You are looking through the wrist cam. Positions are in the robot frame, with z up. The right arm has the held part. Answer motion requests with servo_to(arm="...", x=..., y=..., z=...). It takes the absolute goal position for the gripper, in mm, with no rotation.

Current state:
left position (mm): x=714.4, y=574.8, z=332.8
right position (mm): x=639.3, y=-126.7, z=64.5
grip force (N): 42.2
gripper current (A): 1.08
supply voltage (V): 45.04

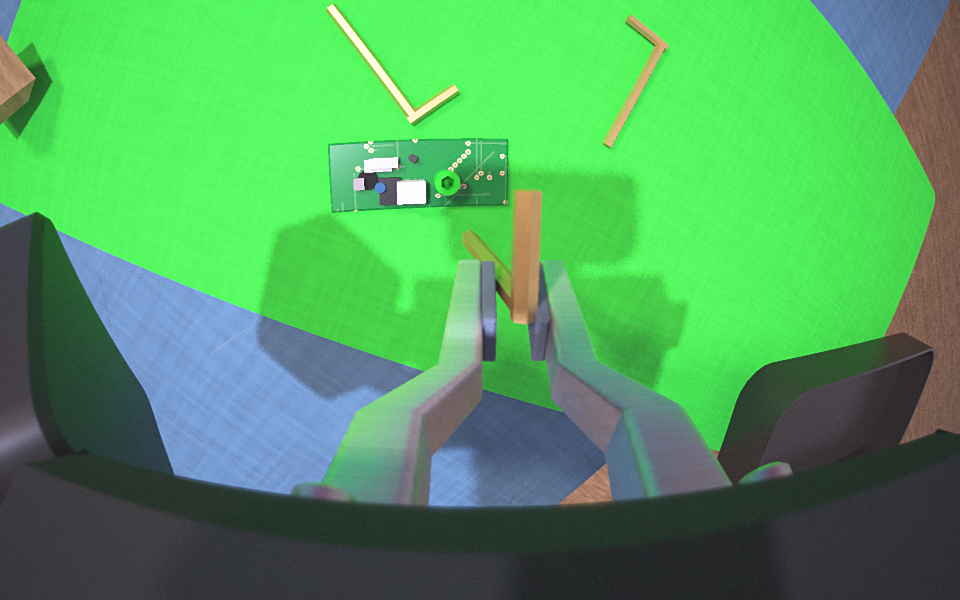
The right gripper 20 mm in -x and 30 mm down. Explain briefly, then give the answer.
Now at x=639.3, y=-126.7, z=64.5
Move by x=-20.0, y=0.0, z=-30.0
x: 639.3 - 20.0 = 619.3
y: -126.7 + 0.0 = -126.7
z: 64.5 - 30.0 = 34.5
So: servo_to(arm="right", x=619.3, y=-126.7, z=34.5)
